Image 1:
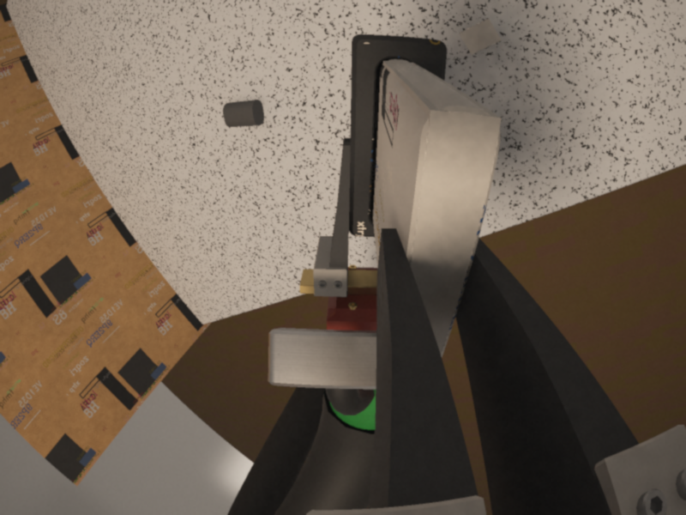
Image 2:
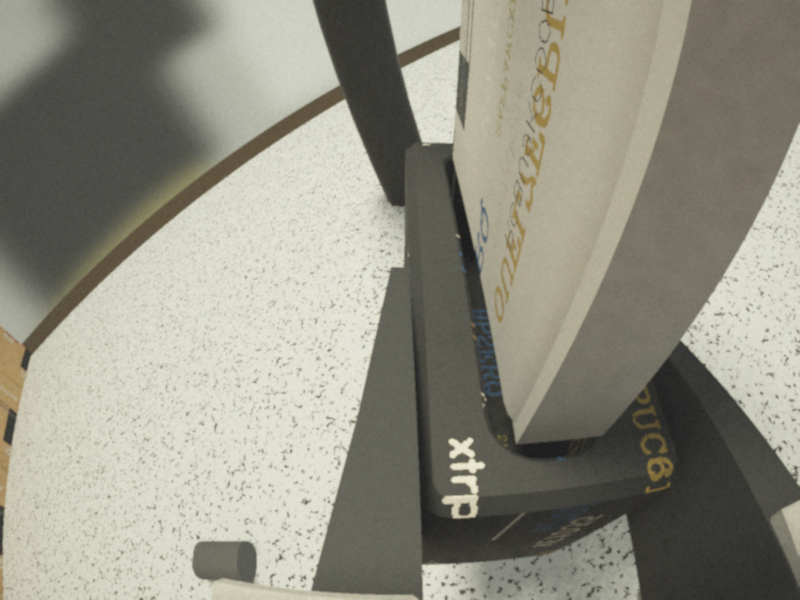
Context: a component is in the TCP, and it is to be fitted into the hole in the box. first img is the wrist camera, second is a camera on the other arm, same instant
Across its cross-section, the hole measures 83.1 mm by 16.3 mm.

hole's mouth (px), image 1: (391, 150)
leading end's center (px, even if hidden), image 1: (392, 150)
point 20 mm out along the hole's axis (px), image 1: (396, 166)
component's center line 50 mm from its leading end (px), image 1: (408, 203)
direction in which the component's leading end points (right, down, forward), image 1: [0.03, -0.60, 0.80]
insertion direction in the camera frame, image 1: [0.03, -0.60, 0.80]
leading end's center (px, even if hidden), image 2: (507, 240)
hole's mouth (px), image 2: (503, 249)
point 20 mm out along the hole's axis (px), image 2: (522, 156)
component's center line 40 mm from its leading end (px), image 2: (544, 27)
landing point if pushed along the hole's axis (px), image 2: (506, 247)
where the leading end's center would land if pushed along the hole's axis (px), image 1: (392, 149)

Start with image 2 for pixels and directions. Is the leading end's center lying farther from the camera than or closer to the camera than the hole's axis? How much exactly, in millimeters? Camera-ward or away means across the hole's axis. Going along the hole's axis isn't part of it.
farther, 0.7 mm

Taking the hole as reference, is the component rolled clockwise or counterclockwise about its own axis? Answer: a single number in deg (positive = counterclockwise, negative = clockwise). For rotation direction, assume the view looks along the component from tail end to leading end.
0.0

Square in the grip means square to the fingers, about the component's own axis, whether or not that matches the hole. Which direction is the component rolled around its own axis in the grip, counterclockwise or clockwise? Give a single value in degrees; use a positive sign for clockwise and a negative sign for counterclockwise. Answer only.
0.1

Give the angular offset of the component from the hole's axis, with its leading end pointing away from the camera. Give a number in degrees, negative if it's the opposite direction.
0.2
